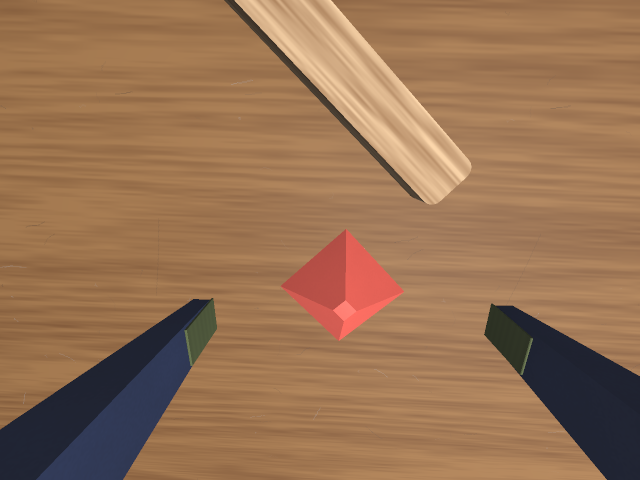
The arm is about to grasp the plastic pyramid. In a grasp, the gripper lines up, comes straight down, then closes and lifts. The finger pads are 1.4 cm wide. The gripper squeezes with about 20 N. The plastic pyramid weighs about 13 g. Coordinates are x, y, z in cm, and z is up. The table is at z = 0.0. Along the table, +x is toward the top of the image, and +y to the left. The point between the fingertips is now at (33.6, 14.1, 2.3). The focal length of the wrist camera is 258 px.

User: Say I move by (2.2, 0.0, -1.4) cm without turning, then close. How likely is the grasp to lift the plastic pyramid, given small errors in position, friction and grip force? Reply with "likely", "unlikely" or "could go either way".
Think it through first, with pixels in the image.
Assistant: Open fingertips: (222, 252) and (476, 256)
Their height above the table: 0.9 cm
Way in: clear.
The fingers overlap it by 0.3 cm from their tips.
They meet a corner or a slope.
That's too steep for friction to hold.
Answer: unlikely
